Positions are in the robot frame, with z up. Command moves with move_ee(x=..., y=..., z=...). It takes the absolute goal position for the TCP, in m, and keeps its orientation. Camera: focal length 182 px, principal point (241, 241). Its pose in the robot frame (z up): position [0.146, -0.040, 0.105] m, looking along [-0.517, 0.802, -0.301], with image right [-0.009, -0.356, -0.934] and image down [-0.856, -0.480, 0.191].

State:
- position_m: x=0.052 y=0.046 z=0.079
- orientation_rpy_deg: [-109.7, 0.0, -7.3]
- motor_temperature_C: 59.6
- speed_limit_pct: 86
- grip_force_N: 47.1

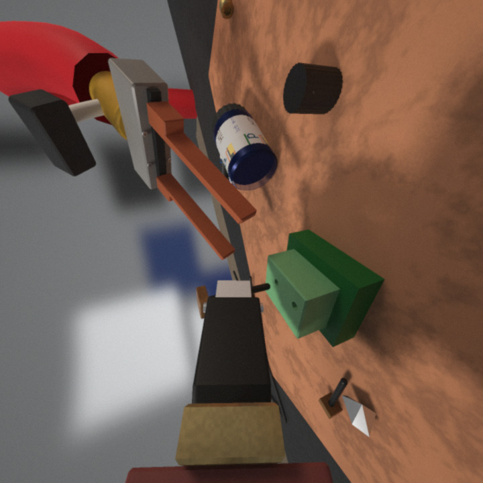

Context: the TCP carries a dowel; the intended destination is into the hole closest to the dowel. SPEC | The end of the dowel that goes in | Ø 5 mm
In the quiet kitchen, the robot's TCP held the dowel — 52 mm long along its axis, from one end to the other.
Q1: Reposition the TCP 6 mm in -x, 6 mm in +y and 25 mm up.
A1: move_ee(x=0.046, y=0.052, z=0.104)
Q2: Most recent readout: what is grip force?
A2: 47.1 N
